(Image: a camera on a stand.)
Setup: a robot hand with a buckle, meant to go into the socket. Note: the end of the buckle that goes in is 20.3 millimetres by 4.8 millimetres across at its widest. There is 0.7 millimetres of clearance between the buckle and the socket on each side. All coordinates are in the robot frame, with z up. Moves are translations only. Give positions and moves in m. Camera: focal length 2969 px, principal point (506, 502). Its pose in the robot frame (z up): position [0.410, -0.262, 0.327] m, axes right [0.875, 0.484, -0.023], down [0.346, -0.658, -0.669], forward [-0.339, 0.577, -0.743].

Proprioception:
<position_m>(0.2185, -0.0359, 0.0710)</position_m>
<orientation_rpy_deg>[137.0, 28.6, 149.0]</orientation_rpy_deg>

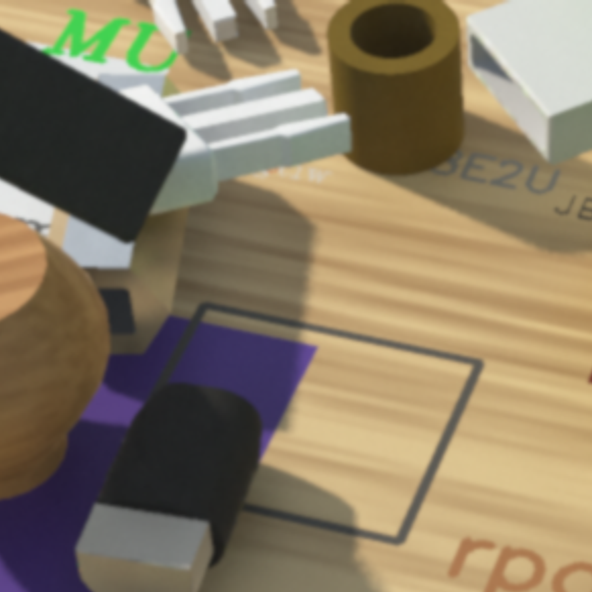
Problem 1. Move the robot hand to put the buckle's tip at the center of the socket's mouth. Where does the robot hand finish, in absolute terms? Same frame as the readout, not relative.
(0.2334, -0.0123, 0.0624)

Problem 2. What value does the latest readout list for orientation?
[137.0, 28.6, 149.0]

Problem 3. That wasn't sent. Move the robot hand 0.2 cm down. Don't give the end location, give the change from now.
(0.0000, 0.0000, -0.0020)
